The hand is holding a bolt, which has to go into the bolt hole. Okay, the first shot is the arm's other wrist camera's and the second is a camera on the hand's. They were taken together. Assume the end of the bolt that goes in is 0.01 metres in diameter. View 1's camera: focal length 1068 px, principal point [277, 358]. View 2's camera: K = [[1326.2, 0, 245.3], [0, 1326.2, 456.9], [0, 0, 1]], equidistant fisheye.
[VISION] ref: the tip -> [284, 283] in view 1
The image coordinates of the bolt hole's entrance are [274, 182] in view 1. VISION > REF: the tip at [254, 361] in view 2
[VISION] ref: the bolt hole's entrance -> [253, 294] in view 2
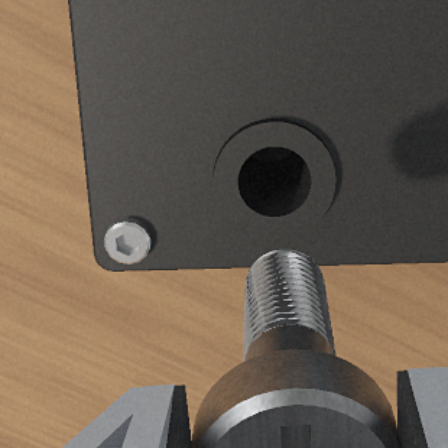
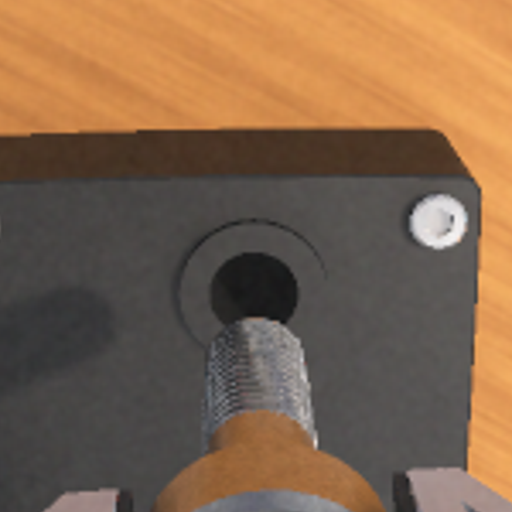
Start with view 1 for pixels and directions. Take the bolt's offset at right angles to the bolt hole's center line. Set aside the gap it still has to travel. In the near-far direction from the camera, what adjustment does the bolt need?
Move it nearer the camera.
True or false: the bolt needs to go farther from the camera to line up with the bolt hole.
False
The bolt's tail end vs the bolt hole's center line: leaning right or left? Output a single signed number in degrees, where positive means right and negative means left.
-1
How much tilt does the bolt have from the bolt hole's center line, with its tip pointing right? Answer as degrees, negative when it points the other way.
1
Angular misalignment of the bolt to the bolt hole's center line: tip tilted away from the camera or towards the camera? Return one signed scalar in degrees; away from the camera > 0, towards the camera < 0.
2
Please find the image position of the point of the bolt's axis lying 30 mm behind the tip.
[292, 403]
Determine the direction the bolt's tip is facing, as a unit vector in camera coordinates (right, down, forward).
[-0.02, -0.46, 0.89]
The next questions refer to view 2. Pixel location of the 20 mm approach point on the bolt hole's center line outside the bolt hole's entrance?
[254, 354]
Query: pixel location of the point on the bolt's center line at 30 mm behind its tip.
[264, 509]
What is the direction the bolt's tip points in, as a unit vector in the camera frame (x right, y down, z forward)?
[-0.02, -0.46, 0.89]
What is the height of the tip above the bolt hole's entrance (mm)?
29.3 mm
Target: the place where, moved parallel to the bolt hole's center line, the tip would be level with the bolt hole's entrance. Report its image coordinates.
[252, 271]
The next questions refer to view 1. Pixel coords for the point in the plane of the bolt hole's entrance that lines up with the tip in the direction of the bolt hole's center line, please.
[275, 201]
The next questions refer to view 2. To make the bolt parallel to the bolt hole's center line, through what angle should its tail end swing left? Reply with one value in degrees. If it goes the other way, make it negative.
1
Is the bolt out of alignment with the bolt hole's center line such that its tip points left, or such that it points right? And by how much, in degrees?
Left, 1°
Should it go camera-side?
No.
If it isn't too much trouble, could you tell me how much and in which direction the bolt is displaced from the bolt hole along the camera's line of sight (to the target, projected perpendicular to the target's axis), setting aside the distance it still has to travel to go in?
2.9 mm toward the camera
